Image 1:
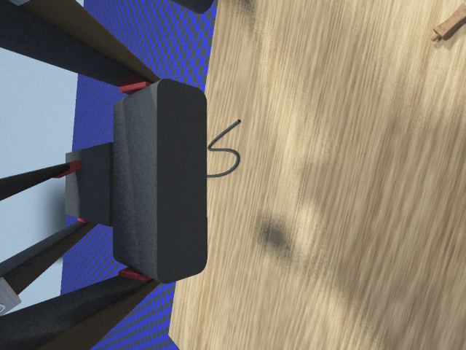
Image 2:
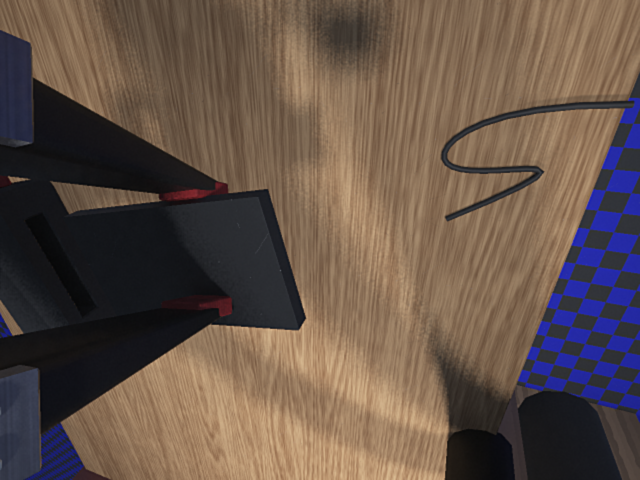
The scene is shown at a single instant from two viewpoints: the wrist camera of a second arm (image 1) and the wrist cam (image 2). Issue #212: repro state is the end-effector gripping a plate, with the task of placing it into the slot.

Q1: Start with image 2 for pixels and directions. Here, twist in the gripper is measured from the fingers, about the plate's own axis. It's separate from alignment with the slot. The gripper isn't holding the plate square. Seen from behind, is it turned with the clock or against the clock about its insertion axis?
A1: It's turned against the clock.
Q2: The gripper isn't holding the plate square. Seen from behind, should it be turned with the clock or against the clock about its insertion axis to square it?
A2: It should be turned with the clock.
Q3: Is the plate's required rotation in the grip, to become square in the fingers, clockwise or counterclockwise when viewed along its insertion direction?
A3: Clockwise
